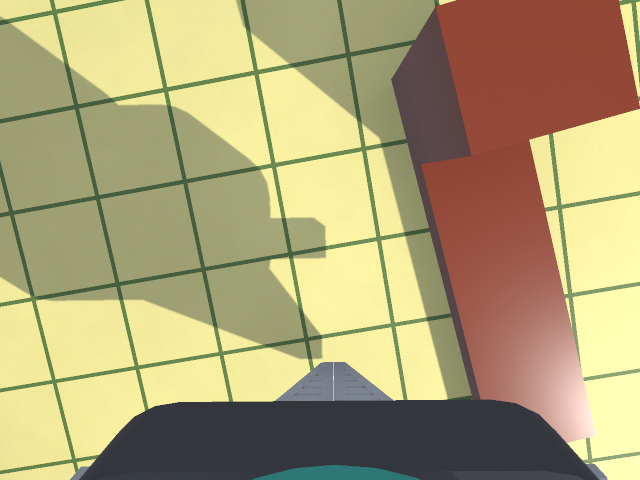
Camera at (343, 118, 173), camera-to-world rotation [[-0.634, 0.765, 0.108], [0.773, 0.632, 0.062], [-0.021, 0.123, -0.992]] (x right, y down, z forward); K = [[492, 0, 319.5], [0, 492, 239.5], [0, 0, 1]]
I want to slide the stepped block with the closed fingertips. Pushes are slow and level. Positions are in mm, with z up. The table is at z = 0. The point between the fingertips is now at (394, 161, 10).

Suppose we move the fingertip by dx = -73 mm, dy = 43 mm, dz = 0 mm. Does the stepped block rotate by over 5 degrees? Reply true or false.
true

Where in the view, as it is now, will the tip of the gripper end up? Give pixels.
(570, 292)

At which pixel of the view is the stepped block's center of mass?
(492, 190)

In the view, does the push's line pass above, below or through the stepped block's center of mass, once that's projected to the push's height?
Below it

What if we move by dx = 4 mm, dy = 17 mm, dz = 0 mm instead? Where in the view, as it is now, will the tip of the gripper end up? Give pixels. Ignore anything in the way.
(364, 412)

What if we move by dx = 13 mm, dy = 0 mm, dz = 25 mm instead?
(306, 439)

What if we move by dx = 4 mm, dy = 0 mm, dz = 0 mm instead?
(326, 382)

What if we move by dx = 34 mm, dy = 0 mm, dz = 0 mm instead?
(271, 445)

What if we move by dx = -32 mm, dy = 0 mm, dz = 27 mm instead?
(405, 328)
